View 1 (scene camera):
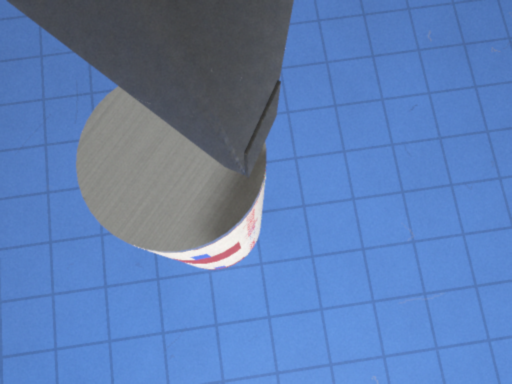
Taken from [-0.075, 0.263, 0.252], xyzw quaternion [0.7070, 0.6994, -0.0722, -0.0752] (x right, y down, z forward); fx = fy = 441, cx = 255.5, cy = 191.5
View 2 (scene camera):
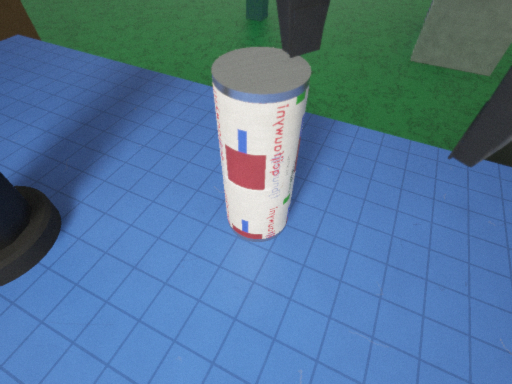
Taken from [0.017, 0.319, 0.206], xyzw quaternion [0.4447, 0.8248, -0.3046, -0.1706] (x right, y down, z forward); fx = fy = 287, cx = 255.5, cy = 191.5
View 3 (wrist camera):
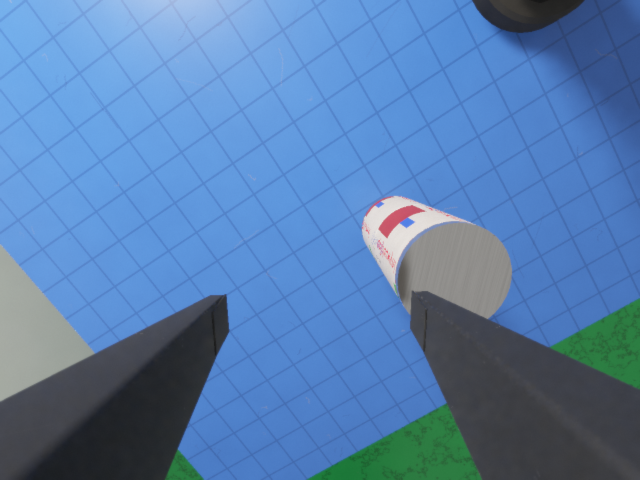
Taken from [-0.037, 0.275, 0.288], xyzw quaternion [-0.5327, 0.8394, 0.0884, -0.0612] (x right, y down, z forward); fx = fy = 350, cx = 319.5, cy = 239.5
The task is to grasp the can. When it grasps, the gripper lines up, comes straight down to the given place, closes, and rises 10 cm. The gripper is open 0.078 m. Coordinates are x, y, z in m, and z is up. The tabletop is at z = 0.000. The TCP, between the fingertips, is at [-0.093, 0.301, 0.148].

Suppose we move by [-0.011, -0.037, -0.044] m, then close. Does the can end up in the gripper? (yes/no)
no

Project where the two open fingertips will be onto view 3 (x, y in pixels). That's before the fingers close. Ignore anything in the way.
[317, 269] and [460, 267]
